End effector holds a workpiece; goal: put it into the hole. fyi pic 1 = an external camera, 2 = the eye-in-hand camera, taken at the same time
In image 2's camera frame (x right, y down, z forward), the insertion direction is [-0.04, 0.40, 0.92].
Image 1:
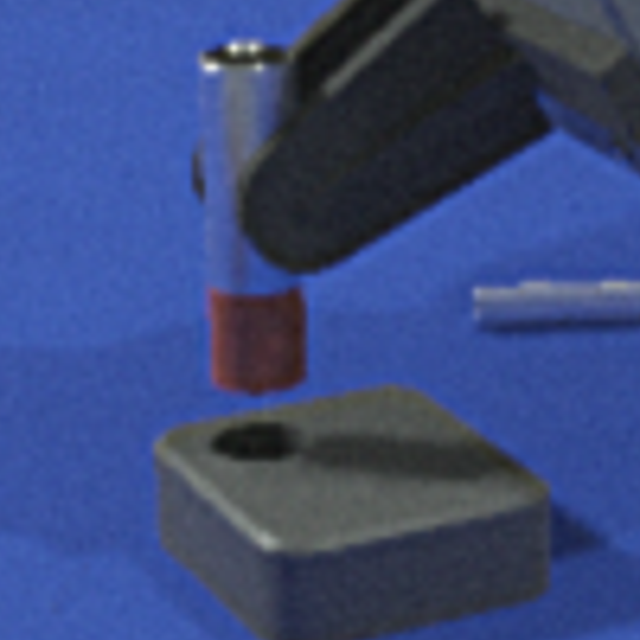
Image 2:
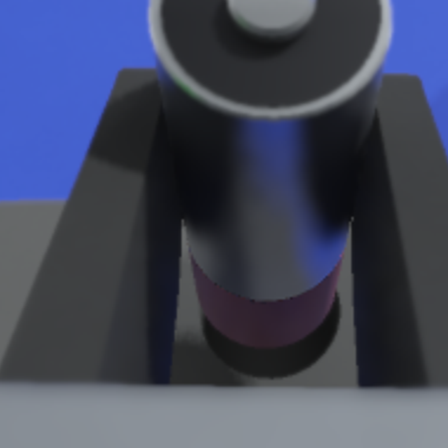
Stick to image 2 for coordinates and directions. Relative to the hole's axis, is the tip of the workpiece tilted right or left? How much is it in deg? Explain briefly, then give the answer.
Tip at (266, 280)
30 mm back along its center line: (268, 154)
If it were straight, that would be at (268, 154)
The difference has a component of 0.0 px left
At about 13.25 px/mm, that's 0.0 / 13.25 = 0.0 mm
Its upper end leans asin(0.0 / 30) = 0° that way
=> 0°
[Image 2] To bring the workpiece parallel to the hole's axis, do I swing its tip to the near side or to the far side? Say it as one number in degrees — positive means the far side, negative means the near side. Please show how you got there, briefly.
If it were straight, the workpiece would be seen about 18° from end-on
It's seen about 18° from end-on
Its upper end leans 18 - 18 = 0°
=> 0
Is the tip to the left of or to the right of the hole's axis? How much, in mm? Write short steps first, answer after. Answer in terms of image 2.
Tip at (266, 280), hole at (270, 309)
Gap along the axis ≈ 10.2 mm
Pushed straight in, it lands at (265, 309)
Its miss has a component of 4.4 px left
Scale that way ≈ 9.05 px/mm
Offset = 4.4 / 9.05 = 0.5 mm
=> Left, 0.5 mm
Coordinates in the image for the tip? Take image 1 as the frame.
(260, 379)
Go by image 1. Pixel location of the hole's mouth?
(261, 441)
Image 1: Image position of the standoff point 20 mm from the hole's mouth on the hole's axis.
(256, 317)
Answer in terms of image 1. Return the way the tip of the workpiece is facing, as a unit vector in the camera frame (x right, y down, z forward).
[0.01, 0.93, 0.36]
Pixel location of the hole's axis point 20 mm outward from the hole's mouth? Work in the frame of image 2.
(272, 246)
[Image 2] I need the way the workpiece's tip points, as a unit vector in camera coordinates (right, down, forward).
[-0.04, 0.40, 0.92]
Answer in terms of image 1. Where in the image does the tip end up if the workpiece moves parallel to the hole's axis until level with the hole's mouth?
(262, 443)
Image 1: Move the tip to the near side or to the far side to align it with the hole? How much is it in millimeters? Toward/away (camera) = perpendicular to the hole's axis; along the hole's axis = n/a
Far side, 0.4 mm
